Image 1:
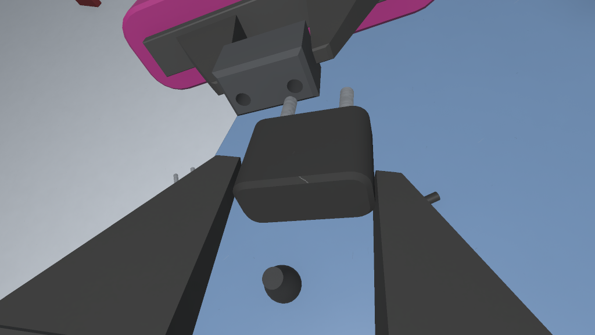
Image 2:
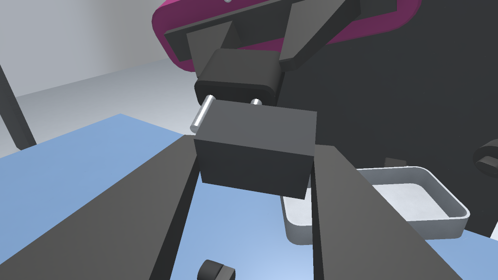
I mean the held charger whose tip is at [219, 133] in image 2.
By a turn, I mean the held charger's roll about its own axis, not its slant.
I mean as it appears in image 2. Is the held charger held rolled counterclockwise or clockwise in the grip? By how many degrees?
Clockwise, 16°
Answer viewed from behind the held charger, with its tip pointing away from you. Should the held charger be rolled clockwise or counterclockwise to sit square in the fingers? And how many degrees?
Clockwise, 16°
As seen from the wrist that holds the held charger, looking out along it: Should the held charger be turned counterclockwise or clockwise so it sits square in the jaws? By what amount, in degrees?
Clockwise, 16°
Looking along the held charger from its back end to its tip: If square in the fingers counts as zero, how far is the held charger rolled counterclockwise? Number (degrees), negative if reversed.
16
